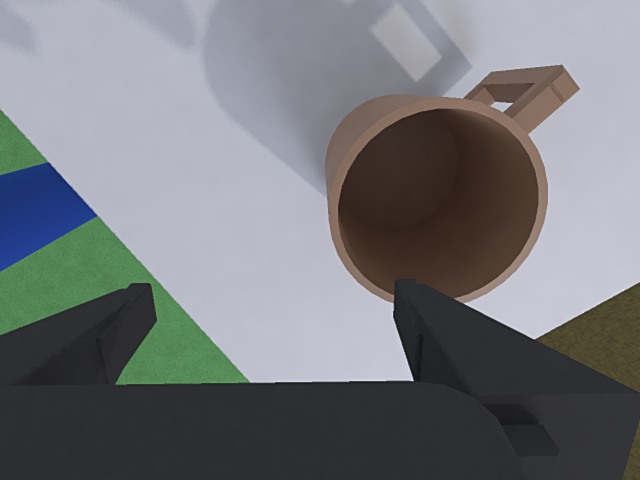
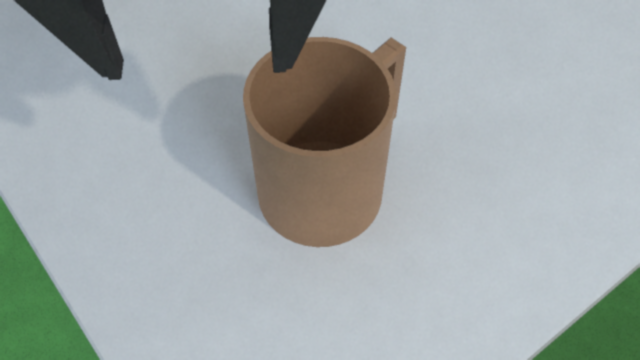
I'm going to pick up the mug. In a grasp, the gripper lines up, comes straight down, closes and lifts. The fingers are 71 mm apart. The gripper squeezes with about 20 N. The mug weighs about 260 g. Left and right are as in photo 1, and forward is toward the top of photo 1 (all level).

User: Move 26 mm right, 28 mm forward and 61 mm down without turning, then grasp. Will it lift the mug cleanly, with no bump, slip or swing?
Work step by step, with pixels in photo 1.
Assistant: Open fingertips: [262, 172] and [435, 169]
Their height above the table: 84 mm
Way in: clear.
The fingers overlap it by 19 mm from their tips.
Width at the pads: 7 mm
Once gripped, the pads press on it head-on.
Weight: about 260 g
Center of mass: [416, 172], 43 mm horizontally from the middle of where it's gripped
The pads can hold that.
Answer: Yes
